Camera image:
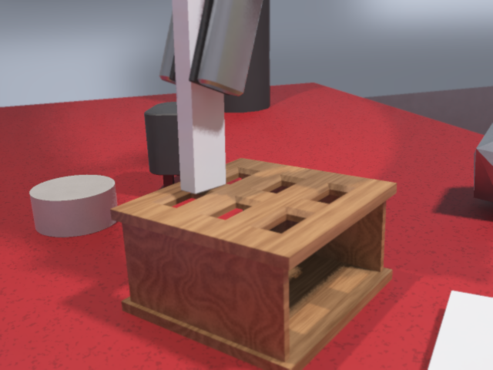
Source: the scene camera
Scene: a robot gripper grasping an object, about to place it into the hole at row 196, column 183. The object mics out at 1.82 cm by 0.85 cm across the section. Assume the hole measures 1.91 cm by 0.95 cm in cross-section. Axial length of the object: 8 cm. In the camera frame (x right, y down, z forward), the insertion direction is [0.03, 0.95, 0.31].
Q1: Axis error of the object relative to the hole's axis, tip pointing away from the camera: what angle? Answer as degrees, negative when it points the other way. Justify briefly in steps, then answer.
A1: If it were straight, the object would be seen about 72° from end-on
It's seen about 74° from end-on
Its tail end leans 74 - 72 = 2° away from the camera, so its tip points towards the camera
Answer: -2

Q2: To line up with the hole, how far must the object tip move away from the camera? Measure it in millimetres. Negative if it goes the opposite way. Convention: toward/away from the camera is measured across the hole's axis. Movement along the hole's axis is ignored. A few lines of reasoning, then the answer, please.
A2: Tip at [203, 187], hole at [183, 196]
Gap along the axis ≈ 0.5 mm
Pushed straight in, it lands at [203, 188]
Its miss has a component of 6.4 px away from the camera
Scale that way ≈ 0.77 px/mm
Offset = 6.4 / 0.77 = 8.3 mm
Answer: -8.3

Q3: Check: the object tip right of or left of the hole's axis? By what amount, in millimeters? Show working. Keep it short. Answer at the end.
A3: Tip at [203, 187], hole at [183, 196]
Gap along the axis ≈ 0.5 mm
Pushed straight in, it lands at [203, 188]
Its miss has a component of 20.6 px right
Scale that way ≈ 2.42 px/mm
Offset = 20.6 / 2.42 = 8.5 mm
Answer: 8.5 mm right

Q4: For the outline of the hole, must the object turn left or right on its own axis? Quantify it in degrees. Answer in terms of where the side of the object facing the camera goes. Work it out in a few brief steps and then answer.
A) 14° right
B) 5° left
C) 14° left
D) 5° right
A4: Across its tip, its midline runs from [188, 192] to [217, 183]
Matched to the hole, that would run from [190, 192] to [216, 182]
So it's rolled about 5° left
Answer: D

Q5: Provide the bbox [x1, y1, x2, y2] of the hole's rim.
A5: [158, 188, 207, 205]

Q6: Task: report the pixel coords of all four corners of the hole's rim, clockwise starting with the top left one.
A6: [158, 201], [190, 188], [207, 191], [176, 205]

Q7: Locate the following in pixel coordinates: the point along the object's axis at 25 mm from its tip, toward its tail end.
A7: [201, 129]
